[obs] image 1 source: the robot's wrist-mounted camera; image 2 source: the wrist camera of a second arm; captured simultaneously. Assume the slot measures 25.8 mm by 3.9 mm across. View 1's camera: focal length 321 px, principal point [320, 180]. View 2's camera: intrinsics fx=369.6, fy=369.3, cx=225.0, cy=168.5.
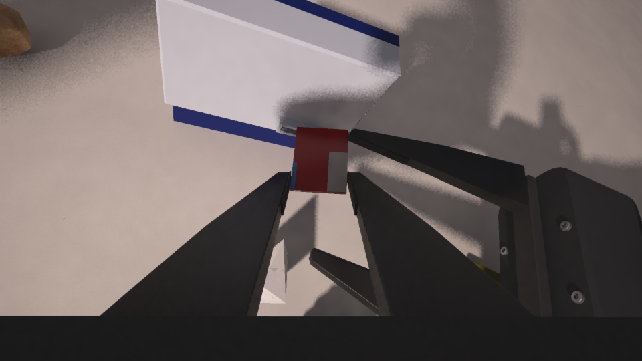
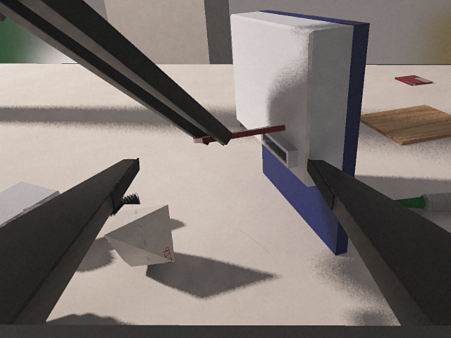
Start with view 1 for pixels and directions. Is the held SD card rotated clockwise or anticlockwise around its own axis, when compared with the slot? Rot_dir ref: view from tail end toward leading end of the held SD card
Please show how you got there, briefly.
Across its leading end, its midline runs from [297, 127] to [348, 130]
Matched to the slot, that would run from [298, 122] to [345, 135]
So it's rolled about 21° anticlockwise
Answer: Anticlockwise

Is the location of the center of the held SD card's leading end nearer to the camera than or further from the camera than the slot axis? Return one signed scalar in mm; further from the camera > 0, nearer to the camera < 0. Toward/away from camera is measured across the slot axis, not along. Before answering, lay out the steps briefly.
View 1: leading end at [322, 129], slot at [306, 135]
View 2: leading end at [274, 128], slot at [273, 146]
Let g be the gap along the axis, d the offset away from view 1's camera, and s the offset to the right in view 1
s ≈ 7.5 mm
In view 1 it looks -3.4 mm out along the axis: 0.85 g + 0.53 d - 0.01 s = -3.4
In view 2 it looks -7.2 mm across the axis (down is positive): 0.99 d + 0.13 s = -7.2
Solving: g = 1.2 mm, d = -8.3 mm
Answer: -8.3
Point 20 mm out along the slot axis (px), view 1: [304, 171]
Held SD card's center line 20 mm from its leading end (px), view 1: [320, 167]
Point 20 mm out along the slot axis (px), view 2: [229, 155]
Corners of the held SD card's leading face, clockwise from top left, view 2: [264, 126], [285, 124], [285, 130], [265, 131]
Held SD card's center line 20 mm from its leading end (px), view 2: [227, 136]
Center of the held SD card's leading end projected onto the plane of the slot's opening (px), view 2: [277, 127]
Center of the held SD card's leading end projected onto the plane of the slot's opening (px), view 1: [322, 126]
